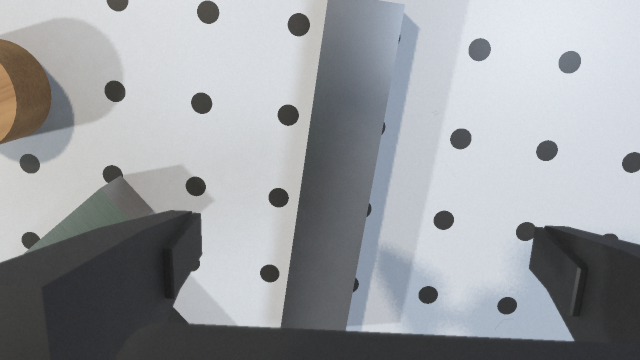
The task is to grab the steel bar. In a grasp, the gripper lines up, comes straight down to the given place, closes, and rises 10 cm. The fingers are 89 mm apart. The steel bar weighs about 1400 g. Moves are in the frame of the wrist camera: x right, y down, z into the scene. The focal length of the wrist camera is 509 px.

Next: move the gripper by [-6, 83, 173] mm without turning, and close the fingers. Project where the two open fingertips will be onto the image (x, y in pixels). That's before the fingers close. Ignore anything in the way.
[257, 339] and [403, 346]

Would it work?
No

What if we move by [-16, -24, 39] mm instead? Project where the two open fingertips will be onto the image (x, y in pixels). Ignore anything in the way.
[183, 154] and [438, 163]

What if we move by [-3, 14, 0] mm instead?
[192, 285] and [521, 299]

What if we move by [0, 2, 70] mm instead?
[241, 221] and [459, 230]

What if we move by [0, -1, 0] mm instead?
[202, 231] and [531, 244]

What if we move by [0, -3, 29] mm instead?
[222, 215] and [494, 226]

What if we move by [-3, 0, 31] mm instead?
[216, 223] and [484, 234]

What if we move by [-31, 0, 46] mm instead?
[145, 220] and [390, 230]
